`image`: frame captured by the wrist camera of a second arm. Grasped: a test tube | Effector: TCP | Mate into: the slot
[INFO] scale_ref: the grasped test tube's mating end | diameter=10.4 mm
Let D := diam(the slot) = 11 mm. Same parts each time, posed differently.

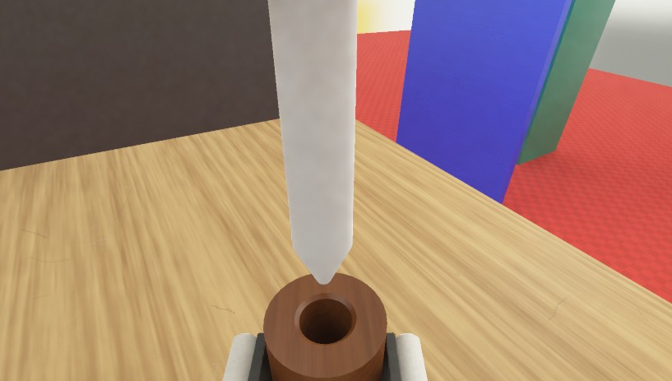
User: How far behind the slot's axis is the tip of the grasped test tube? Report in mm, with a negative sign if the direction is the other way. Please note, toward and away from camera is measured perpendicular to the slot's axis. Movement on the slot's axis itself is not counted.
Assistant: 0.0
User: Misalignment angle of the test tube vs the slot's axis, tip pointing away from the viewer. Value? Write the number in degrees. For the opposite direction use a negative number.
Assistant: 0
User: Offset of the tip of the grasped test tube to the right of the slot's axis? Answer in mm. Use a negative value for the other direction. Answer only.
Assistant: 0.0
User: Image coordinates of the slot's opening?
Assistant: (325, 317)

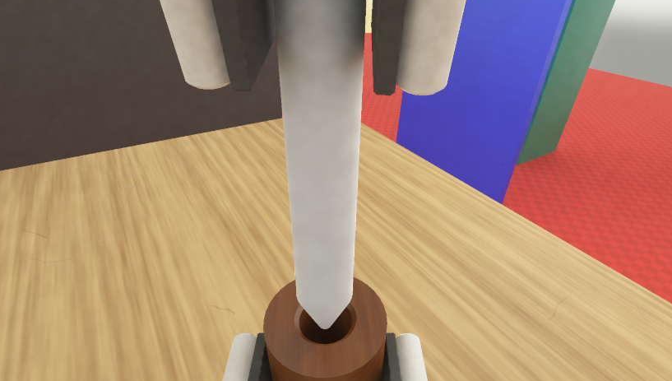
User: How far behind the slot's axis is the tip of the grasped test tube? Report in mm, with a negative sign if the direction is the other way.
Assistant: -1.5
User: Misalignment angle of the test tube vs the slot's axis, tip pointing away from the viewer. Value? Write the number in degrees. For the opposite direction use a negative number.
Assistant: 0
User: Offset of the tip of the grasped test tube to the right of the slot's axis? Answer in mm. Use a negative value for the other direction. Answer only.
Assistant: -0.1
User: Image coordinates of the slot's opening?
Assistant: (325, 317)

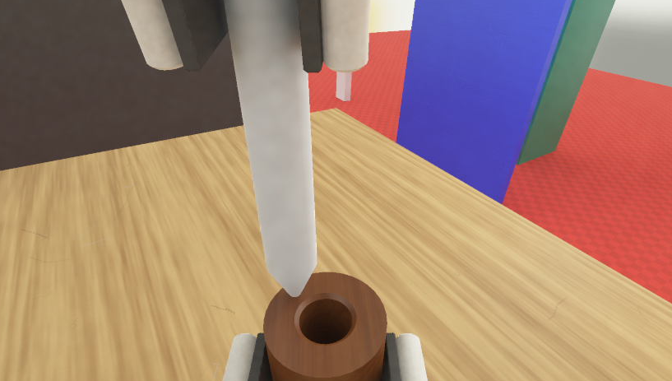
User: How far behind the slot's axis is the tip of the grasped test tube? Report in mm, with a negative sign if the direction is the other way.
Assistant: 7.2
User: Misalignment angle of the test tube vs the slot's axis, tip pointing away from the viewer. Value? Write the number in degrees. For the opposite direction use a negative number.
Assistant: 0
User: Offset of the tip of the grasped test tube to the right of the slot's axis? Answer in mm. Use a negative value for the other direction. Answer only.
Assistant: -6.0
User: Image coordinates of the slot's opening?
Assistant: (325, 317)

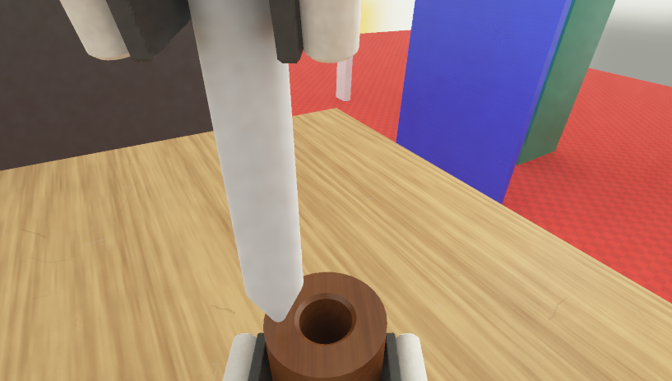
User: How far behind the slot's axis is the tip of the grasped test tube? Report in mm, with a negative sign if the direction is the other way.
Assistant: -0.8
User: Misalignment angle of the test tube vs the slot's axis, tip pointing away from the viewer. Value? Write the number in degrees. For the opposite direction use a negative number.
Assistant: -1
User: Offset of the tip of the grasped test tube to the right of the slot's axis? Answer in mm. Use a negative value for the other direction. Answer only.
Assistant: -9.2
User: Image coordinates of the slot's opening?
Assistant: (325, 317)

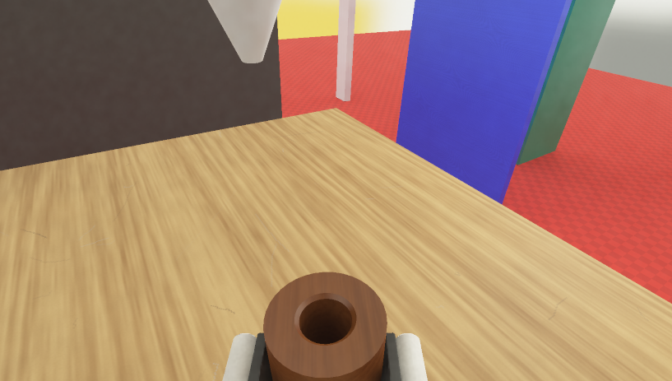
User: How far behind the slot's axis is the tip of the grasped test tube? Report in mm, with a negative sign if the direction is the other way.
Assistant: 1.4
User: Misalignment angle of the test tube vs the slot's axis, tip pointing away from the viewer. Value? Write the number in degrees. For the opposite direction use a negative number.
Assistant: 2
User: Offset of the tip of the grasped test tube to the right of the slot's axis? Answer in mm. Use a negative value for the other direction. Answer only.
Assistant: -8.0
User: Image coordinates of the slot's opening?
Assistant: (325, 317)

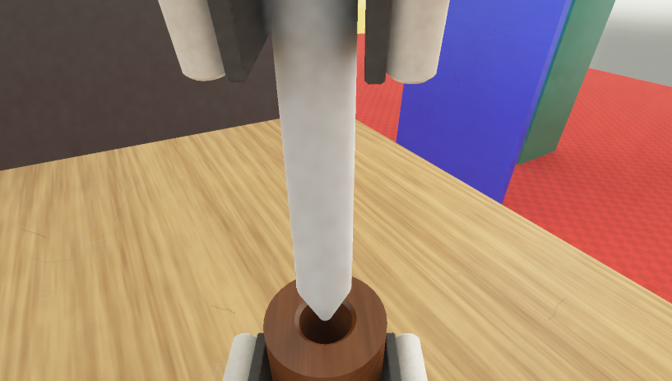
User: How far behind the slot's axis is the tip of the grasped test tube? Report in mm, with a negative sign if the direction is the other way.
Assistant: 0.0
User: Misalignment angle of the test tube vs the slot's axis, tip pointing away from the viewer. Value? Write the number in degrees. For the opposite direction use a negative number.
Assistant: 0
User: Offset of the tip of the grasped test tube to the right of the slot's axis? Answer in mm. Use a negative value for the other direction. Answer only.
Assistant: 0.0
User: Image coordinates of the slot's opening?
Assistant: (325, 317)

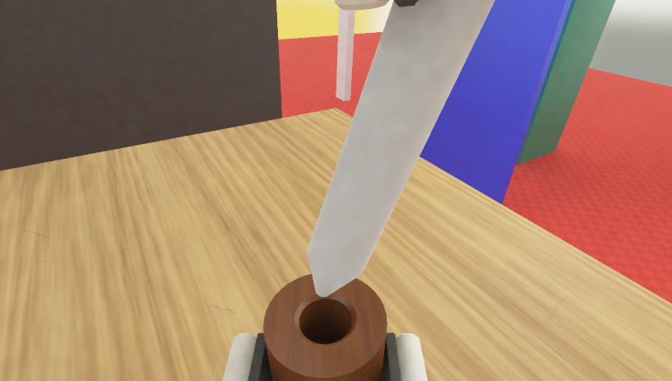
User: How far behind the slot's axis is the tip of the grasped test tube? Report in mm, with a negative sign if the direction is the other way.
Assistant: -1.5
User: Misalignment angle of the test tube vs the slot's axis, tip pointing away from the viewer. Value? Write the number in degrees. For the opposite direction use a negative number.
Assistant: 2
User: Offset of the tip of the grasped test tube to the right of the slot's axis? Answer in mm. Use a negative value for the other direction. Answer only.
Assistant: -0.4
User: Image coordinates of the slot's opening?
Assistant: (325, 317)

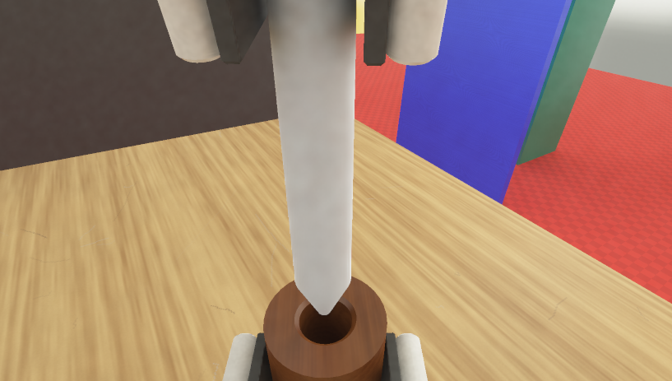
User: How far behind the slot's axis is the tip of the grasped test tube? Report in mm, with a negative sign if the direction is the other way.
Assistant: -0.2
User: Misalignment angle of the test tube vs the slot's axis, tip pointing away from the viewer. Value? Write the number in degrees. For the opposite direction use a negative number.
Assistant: 0
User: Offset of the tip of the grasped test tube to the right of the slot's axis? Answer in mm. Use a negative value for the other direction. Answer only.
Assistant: -0.2
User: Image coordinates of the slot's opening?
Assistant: (325, 317)
